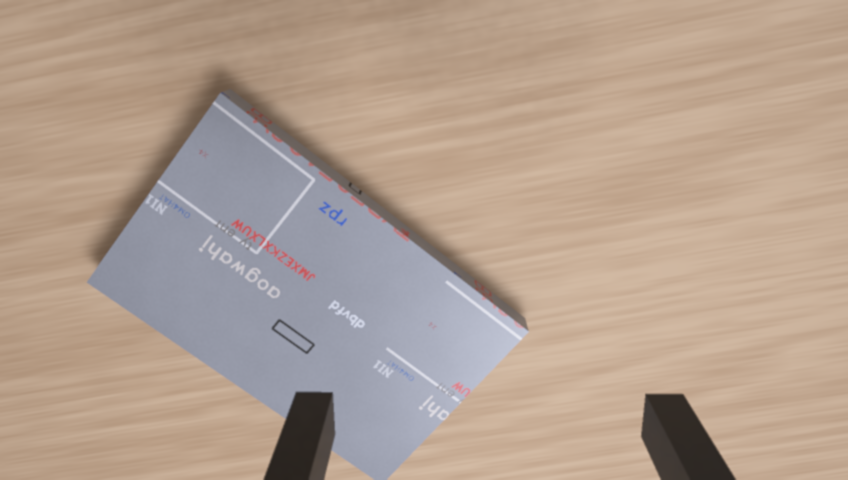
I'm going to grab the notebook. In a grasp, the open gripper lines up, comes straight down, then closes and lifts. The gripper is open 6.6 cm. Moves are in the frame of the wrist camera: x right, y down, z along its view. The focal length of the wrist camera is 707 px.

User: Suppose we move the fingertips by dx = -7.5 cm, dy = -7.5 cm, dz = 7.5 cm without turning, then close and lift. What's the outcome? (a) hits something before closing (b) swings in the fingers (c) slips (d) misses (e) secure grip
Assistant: c
